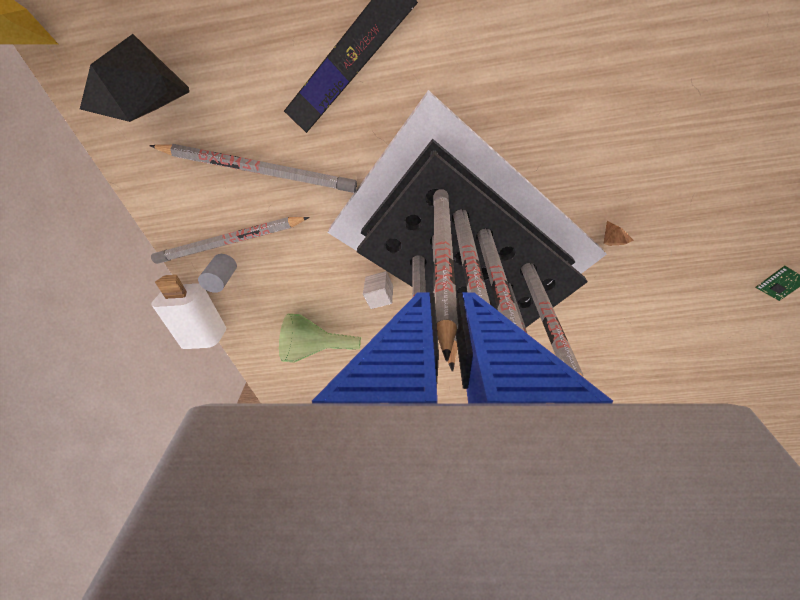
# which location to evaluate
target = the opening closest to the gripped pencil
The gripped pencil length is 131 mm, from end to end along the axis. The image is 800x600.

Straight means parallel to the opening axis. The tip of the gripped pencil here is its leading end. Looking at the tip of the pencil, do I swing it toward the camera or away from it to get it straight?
Toward
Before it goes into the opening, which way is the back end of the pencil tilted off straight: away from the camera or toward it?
The back end is tilted 3° toward the camera.
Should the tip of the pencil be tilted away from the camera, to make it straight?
No
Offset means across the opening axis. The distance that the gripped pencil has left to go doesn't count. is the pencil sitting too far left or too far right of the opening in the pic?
too far right
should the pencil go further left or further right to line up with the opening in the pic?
further left
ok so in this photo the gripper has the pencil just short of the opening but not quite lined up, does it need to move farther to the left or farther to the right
farther to the left
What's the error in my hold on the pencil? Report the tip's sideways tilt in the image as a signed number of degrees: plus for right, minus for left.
2°
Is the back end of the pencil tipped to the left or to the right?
left
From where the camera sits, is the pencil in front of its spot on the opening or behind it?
in front
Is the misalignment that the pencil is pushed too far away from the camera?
No
